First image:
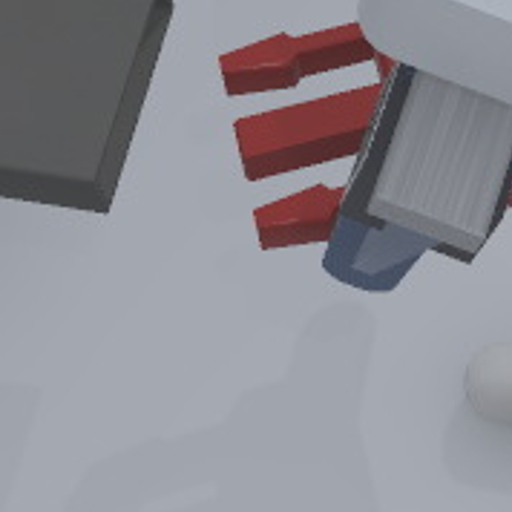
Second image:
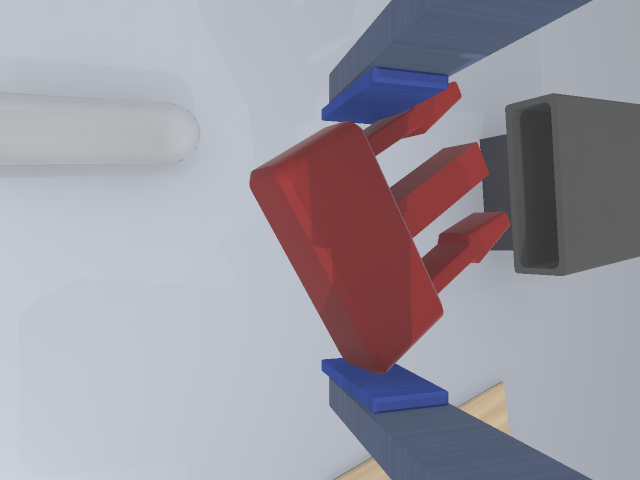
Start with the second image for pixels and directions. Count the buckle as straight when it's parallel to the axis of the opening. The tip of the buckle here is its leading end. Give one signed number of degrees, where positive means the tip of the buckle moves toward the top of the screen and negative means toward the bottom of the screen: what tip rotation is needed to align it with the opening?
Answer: -26.5
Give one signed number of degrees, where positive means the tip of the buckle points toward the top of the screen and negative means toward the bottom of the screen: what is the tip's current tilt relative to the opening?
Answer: 26.5
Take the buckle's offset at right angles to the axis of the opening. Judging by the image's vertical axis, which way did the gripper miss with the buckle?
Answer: Up
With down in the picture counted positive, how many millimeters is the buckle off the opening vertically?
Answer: -5.6 mm
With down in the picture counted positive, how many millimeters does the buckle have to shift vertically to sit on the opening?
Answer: 5.6 mm
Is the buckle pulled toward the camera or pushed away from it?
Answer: pushed
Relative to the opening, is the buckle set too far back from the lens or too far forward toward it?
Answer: Too far back from the lens, 2.7 mm.
